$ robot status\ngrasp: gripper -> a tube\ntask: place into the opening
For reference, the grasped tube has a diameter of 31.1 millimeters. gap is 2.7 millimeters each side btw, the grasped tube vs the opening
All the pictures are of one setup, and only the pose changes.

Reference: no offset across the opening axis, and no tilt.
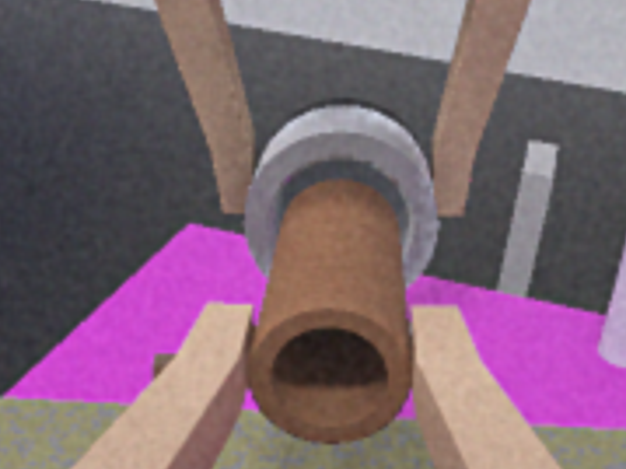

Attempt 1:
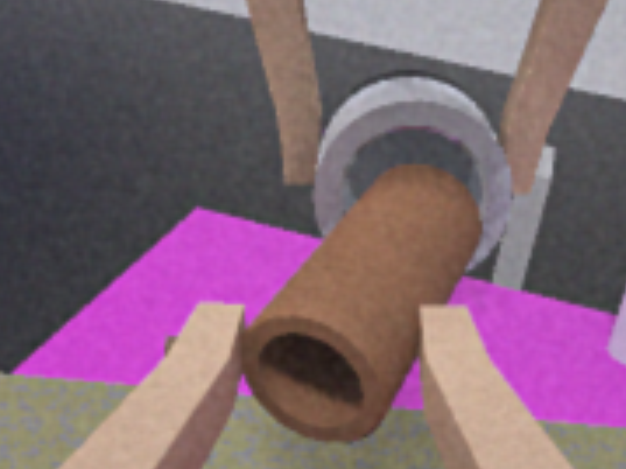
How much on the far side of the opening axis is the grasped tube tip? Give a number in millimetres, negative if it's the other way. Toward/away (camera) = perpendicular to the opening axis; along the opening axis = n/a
2.9
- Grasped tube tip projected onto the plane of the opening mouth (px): [420, 207]

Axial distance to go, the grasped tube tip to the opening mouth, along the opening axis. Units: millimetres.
Unclear from this far: probably 0 to 19 mm. A closer look would settle it.

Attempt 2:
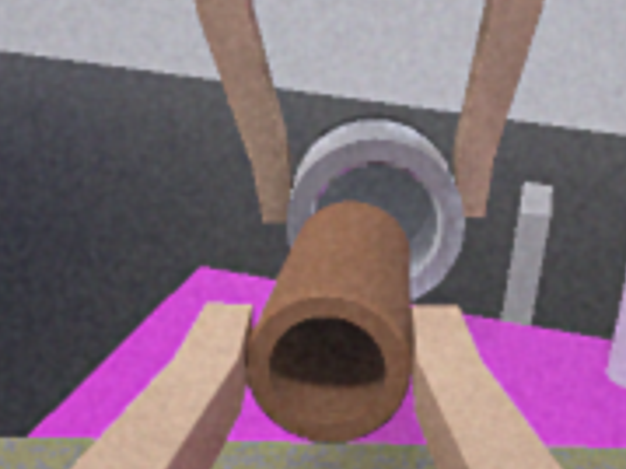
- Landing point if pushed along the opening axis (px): [351, 226]

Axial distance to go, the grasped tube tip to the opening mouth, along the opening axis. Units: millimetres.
Unclear from this far: probably 13 to 38 mm. A closer look would settle it.
